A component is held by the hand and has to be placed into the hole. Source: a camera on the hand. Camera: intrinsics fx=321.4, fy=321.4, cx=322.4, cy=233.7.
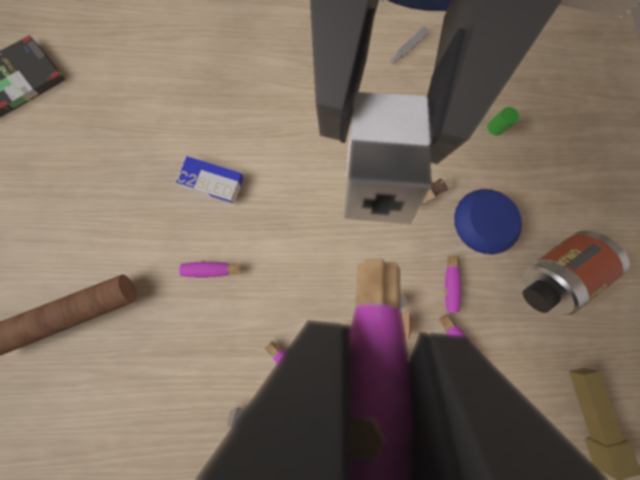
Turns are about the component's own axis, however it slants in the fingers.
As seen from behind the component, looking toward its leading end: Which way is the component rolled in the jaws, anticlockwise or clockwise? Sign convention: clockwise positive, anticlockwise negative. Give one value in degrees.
-25.1
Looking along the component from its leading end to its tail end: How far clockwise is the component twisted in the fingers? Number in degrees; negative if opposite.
25.1
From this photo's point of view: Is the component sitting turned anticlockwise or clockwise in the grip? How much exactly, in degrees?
Anticlockwise, 25.1°
